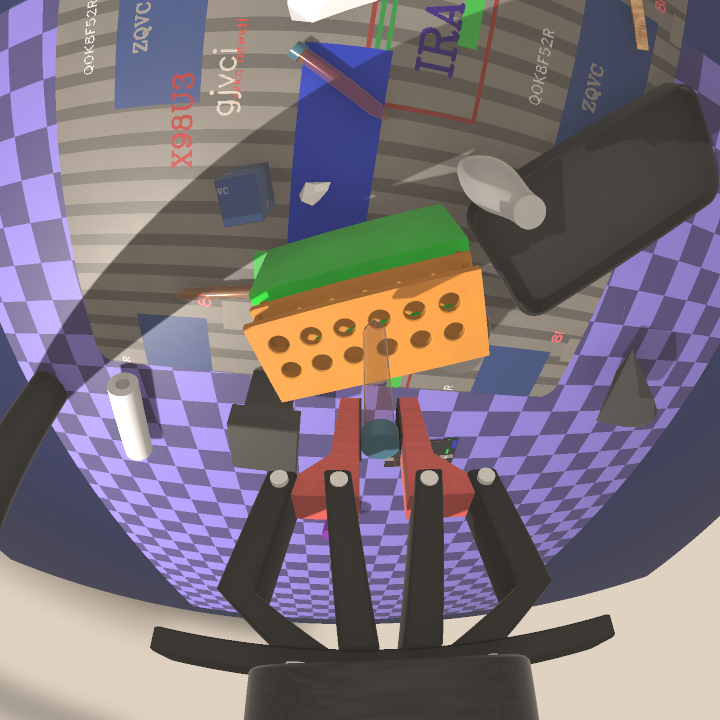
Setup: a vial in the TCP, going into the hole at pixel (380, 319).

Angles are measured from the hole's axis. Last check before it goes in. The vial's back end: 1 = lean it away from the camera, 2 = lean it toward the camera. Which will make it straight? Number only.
1

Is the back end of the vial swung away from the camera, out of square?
No

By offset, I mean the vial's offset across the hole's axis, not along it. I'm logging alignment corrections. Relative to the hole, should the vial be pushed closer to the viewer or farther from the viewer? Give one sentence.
It should be pushed farther from the viewer.

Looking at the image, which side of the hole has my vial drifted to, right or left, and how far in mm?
Left, 2.9 mm

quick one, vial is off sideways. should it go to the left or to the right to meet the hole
to the right
